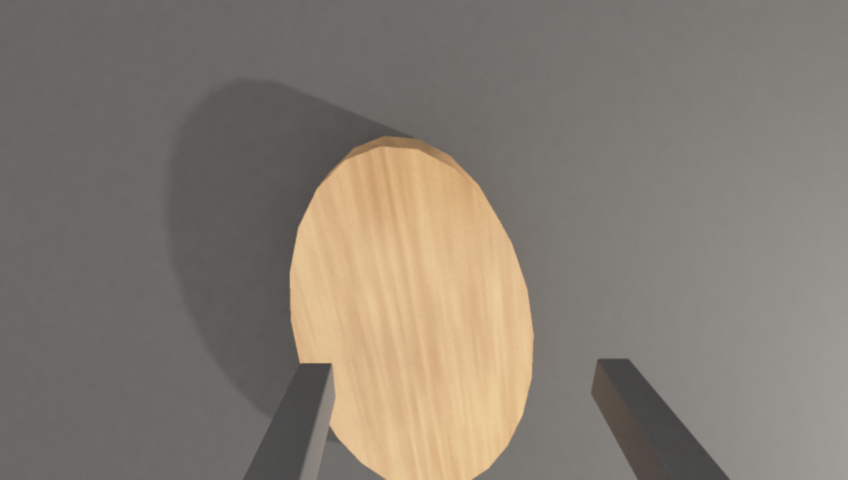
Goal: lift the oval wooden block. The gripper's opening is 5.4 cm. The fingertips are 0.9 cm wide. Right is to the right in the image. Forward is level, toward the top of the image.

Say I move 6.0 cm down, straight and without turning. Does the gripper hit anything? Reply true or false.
true

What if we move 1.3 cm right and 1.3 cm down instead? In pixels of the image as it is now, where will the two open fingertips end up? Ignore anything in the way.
[398, 342] and [625, 338]
